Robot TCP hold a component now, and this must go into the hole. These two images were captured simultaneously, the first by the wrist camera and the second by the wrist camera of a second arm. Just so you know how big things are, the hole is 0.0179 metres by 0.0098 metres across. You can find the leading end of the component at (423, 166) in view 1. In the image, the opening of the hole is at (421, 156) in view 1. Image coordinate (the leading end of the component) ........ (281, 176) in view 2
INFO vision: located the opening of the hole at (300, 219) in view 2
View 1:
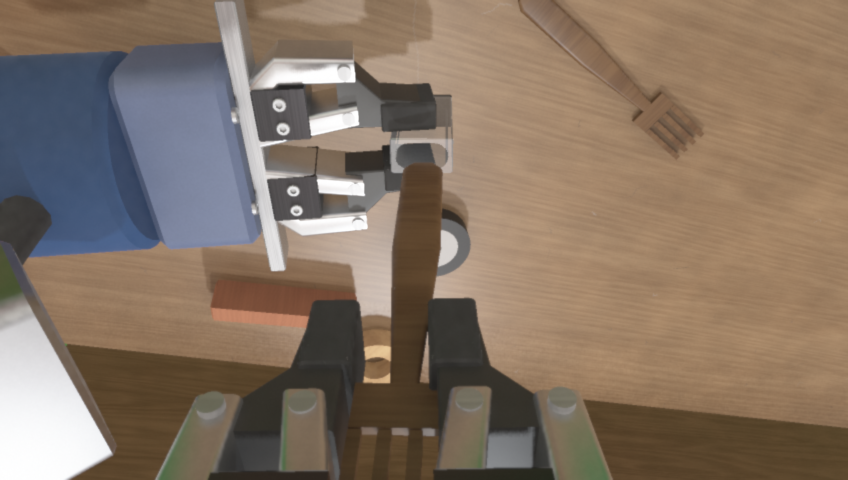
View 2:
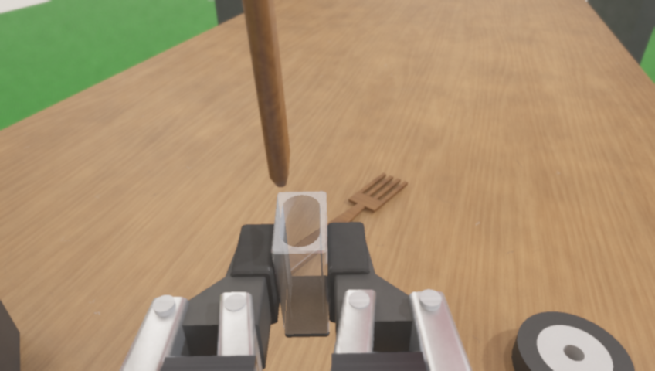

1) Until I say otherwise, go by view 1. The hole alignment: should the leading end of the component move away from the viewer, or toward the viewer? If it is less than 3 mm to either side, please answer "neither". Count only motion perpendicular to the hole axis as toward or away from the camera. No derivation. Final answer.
Away
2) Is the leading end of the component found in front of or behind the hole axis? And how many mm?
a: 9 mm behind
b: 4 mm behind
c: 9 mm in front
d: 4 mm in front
d
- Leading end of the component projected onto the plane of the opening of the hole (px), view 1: (424, 146)
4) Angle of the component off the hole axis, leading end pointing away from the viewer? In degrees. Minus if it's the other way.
0
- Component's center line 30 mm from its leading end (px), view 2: (265, 54)
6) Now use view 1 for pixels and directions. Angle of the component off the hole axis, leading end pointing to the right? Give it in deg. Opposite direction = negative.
1
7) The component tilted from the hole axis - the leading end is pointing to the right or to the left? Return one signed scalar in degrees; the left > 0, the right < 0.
-1
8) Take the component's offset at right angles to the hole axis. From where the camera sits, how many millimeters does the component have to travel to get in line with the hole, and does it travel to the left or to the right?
1 mm, to the left
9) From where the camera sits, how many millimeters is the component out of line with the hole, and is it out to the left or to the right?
1 mm, to the right
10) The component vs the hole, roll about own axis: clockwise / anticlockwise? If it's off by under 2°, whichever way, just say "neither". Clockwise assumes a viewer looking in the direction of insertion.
neither
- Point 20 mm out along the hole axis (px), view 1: (419, 187)
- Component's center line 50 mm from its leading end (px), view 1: (414, 264)
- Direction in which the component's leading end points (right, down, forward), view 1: [0.04, -0.58, 0.81]
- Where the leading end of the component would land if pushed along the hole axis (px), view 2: (286, 216)
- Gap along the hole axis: 13 mm
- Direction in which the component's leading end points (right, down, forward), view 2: [0.03, 0.73, 0.68]
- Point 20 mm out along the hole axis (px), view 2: (295, 155)
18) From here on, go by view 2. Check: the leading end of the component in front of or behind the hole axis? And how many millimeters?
Behind, 1 mm
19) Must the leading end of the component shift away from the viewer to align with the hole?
No
